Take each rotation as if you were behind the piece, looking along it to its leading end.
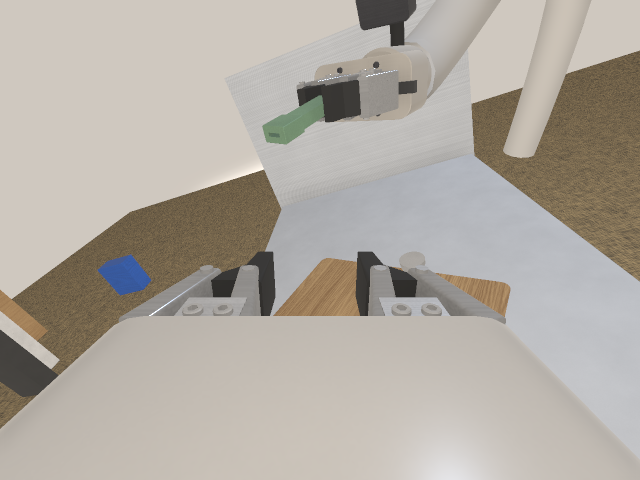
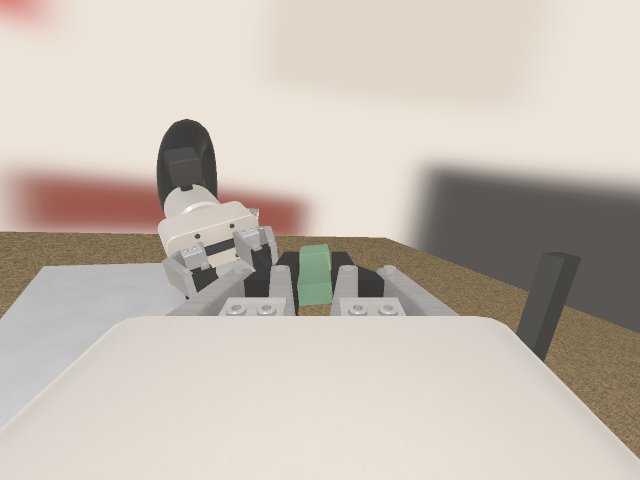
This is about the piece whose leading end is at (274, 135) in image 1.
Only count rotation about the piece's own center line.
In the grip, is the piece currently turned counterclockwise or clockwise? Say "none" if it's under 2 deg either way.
Counterclockwise
